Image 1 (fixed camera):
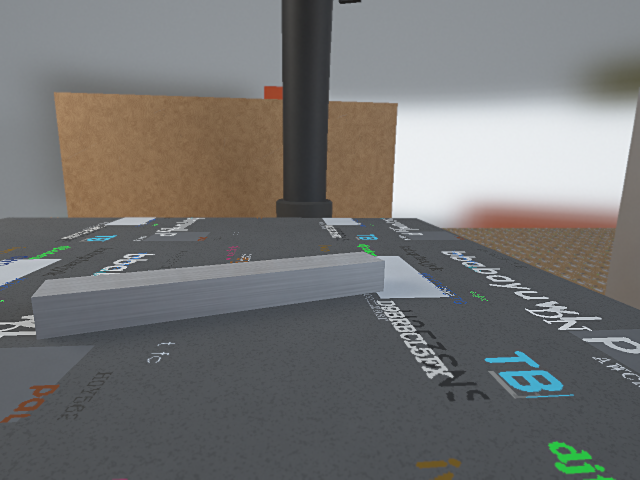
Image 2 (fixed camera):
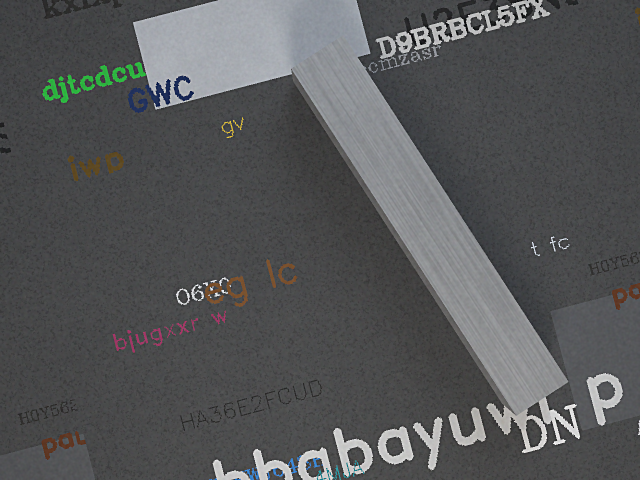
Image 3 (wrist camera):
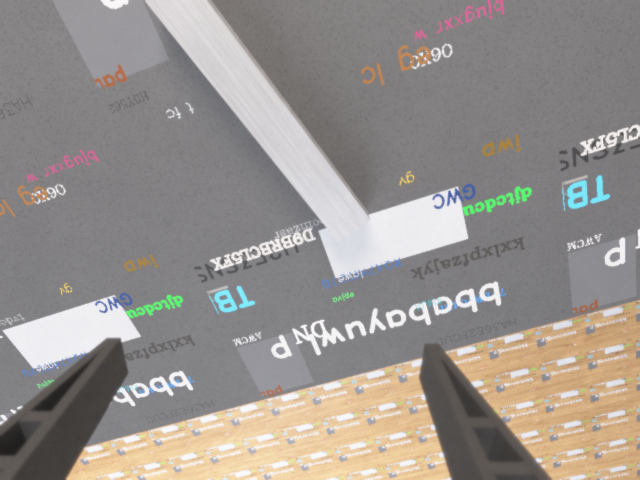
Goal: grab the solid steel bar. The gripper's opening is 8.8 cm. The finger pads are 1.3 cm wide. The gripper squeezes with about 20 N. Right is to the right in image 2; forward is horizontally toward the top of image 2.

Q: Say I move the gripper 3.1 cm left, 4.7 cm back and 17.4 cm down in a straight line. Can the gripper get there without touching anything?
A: No
